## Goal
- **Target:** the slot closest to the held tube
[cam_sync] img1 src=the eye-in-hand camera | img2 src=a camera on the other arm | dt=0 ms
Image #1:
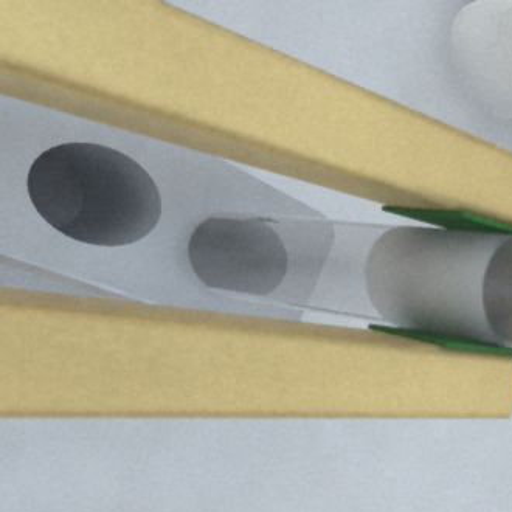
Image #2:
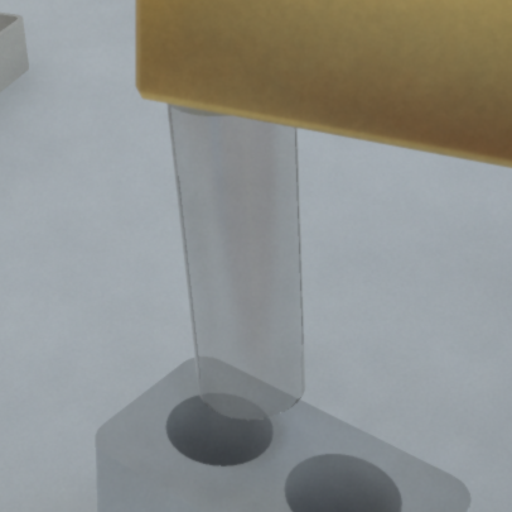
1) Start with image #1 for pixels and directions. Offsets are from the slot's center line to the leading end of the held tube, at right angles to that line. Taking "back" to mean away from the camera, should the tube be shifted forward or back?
back
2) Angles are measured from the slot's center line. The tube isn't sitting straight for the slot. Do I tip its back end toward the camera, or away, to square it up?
Toward
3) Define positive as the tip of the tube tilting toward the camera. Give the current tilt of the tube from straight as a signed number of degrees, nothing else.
7.2
